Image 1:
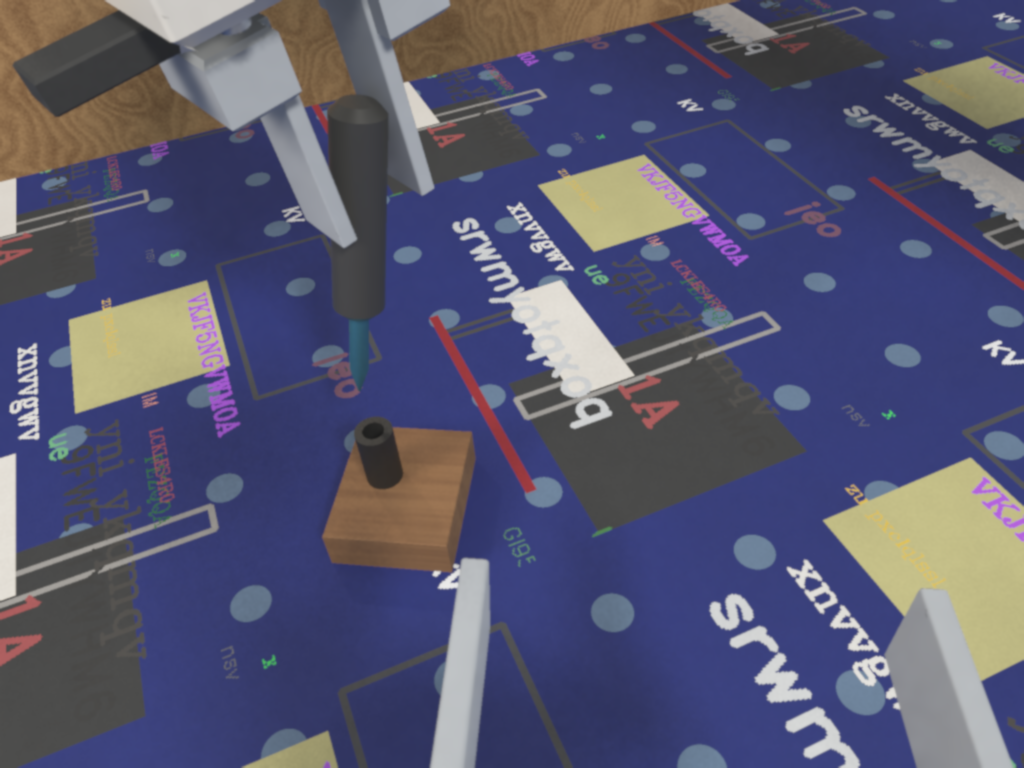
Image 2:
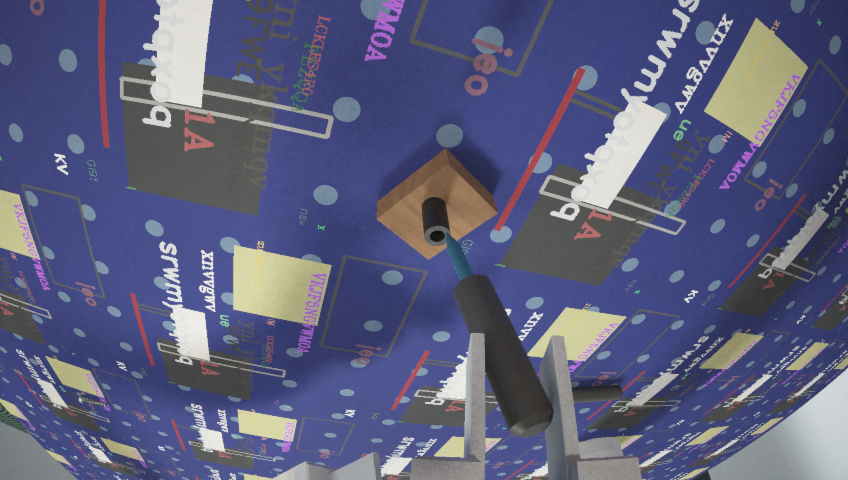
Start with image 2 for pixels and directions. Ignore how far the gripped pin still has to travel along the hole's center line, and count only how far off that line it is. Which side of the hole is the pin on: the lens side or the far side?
the lens side
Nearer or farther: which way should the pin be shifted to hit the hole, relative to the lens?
Farther
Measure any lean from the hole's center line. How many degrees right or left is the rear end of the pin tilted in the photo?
12° right.
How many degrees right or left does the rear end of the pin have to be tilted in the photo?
12° left.
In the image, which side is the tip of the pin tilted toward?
Left
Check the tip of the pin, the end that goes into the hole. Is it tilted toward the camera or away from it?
Toward the camera
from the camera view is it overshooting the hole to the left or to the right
to the right
